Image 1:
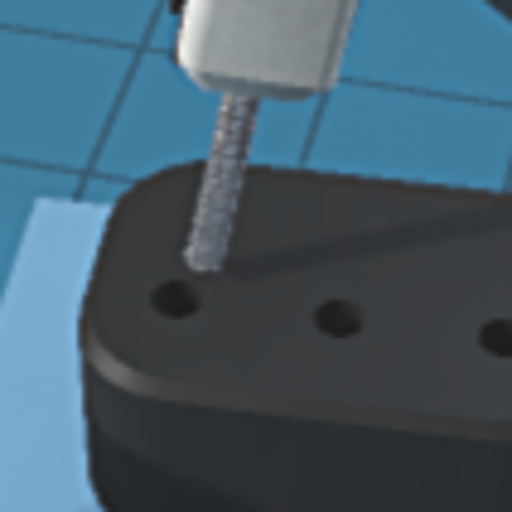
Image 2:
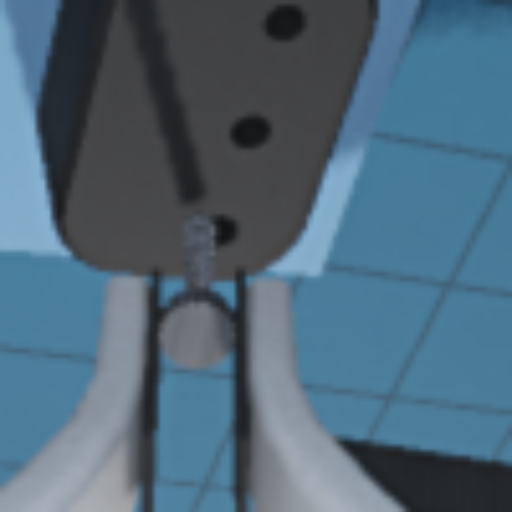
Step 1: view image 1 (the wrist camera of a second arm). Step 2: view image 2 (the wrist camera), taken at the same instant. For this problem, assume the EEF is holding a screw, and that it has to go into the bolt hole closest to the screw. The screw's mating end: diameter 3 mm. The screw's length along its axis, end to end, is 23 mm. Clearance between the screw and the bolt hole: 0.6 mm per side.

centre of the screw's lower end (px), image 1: (204, 263)
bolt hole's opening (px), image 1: (177, 299)
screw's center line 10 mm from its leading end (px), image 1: (229, 154)
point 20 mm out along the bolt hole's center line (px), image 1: (172, 100)
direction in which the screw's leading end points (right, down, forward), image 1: [-0.19, 0.80, 0.57]
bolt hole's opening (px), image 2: (219, 231)
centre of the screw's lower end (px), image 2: (199, 225)
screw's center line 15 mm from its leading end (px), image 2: (198, 294)
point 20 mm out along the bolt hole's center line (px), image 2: (256, 359)
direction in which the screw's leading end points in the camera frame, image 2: [0.01, -0.48, 0.88]
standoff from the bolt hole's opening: 1 mm
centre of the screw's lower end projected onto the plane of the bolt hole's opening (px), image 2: (197, 217)
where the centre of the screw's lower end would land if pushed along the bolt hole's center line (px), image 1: (204, 276)
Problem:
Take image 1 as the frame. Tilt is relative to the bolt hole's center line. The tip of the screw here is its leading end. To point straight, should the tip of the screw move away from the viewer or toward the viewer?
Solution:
away
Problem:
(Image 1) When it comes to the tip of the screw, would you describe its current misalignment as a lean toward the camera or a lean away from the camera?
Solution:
Toward
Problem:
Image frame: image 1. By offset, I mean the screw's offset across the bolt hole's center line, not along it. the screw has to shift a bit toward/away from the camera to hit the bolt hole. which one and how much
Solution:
toward, 3 mm
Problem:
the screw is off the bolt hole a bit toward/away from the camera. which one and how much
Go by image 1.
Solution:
away, 3 mm
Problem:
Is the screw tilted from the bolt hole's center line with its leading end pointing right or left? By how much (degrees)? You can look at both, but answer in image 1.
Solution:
left, 12°
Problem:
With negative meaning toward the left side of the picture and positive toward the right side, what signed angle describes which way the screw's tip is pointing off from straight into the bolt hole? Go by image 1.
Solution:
-12°
